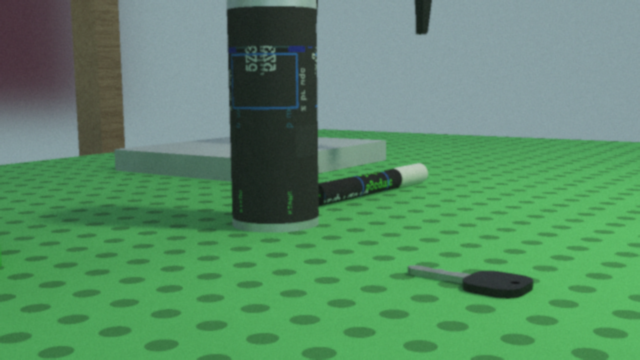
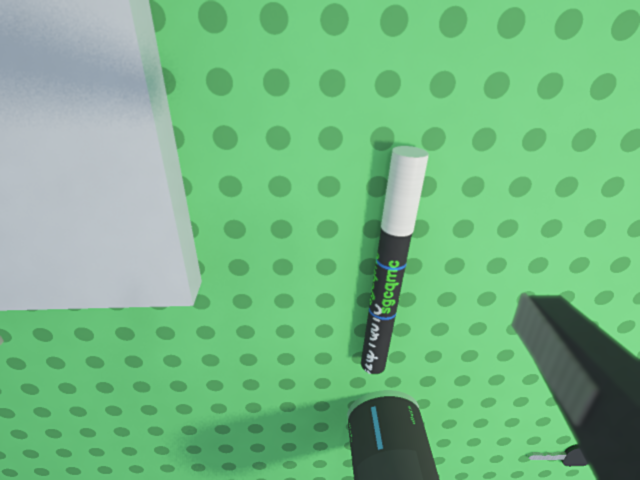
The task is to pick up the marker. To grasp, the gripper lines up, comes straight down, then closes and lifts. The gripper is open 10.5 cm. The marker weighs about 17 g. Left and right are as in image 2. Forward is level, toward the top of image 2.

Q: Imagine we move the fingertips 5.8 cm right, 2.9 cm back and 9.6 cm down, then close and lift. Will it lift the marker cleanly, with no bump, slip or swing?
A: No.
